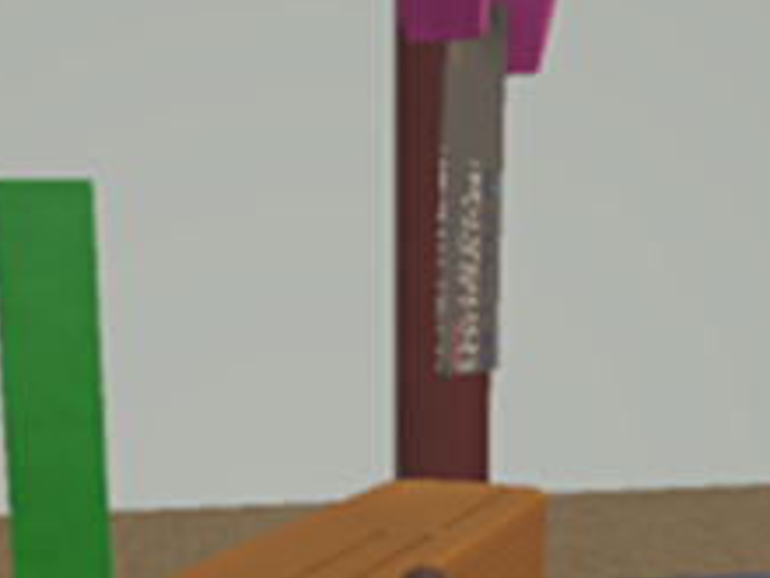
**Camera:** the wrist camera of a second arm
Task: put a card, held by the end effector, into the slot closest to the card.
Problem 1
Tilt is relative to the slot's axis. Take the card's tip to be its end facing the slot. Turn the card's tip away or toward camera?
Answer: away

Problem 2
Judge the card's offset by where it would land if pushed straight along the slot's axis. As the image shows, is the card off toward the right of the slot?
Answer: No

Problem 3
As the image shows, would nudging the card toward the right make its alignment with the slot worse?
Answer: No

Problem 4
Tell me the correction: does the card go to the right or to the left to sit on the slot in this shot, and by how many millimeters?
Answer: To the right, 2 millimeters
